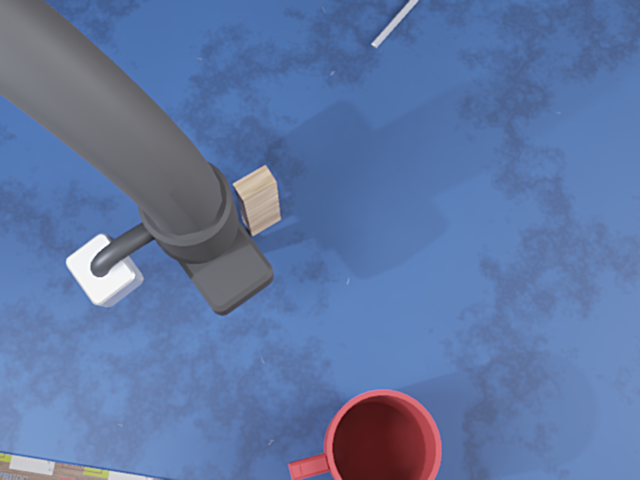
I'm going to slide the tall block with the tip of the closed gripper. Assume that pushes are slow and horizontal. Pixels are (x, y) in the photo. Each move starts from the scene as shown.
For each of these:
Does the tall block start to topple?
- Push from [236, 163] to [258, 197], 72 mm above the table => Yes.
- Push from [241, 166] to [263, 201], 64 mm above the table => Yes.
